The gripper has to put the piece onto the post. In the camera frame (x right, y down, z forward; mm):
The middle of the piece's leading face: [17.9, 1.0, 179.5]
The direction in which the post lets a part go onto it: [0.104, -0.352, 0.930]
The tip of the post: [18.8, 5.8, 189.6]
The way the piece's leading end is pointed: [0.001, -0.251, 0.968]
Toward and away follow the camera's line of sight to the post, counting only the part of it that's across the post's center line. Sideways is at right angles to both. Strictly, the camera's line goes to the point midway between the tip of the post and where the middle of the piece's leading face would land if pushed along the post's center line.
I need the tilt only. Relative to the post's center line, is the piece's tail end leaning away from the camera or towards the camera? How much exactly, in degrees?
Towards, 6°

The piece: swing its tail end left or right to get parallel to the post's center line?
Left

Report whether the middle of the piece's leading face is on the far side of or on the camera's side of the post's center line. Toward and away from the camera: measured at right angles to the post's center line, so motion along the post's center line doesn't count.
Camera's side
